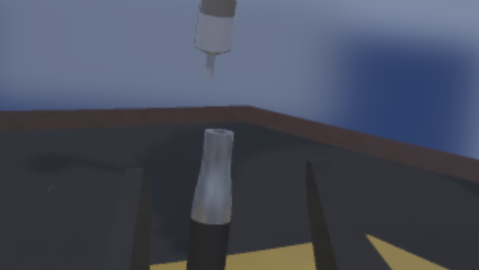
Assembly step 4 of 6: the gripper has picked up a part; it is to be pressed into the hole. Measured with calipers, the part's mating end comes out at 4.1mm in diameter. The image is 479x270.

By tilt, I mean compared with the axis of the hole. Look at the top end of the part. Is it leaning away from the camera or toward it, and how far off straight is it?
Toward the camera, 11.4 degrees
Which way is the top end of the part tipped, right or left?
It's tipped right.
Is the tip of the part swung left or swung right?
It's swung left.
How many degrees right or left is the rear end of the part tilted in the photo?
2.4° right.
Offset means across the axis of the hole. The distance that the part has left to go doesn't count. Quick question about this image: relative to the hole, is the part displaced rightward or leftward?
It's displaced leftward.
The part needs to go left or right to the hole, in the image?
Right
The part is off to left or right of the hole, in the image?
Left
